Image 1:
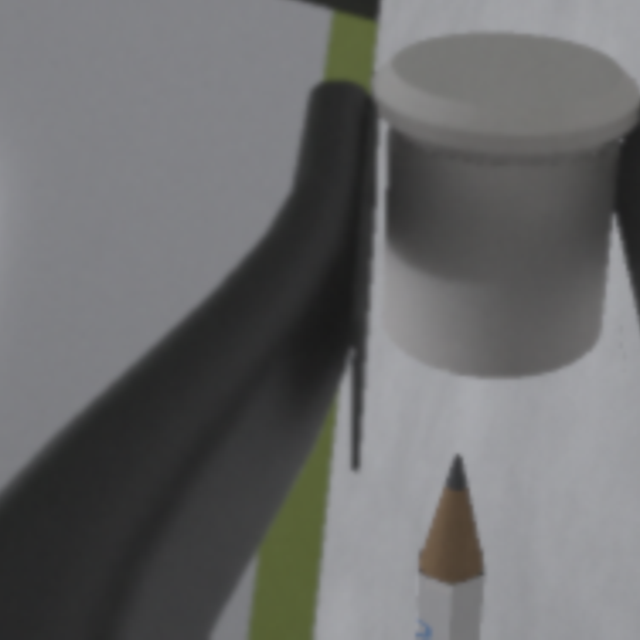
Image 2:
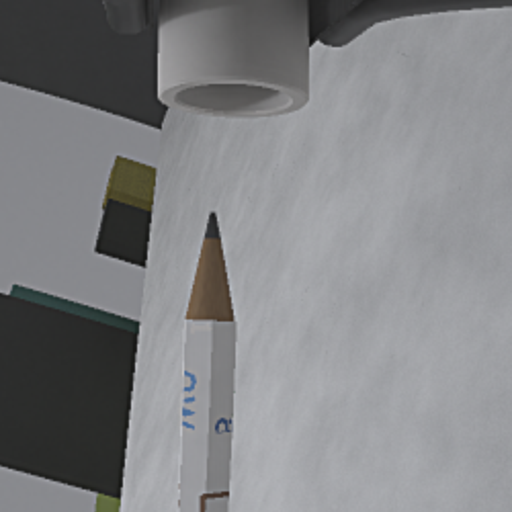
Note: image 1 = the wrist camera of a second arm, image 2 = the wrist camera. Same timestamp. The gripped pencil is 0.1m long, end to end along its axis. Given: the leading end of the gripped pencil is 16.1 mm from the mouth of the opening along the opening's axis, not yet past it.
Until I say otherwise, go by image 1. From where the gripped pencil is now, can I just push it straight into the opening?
Yes. It's lined up and straight, so push it straight in.
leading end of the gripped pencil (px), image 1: (458, 456)
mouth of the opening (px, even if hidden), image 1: (491, 323)
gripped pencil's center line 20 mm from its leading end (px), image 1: (449, 596)
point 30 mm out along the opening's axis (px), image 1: (475, 555)
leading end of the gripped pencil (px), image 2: (213, 212)
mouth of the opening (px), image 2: (233, 100)
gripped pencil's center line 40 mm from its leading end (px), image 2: (202, 500)
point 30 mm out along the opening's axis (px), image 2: (228, 314)
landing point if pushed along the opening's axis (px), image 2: (215, 98)
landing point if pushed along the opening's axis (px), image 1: (466, 323)
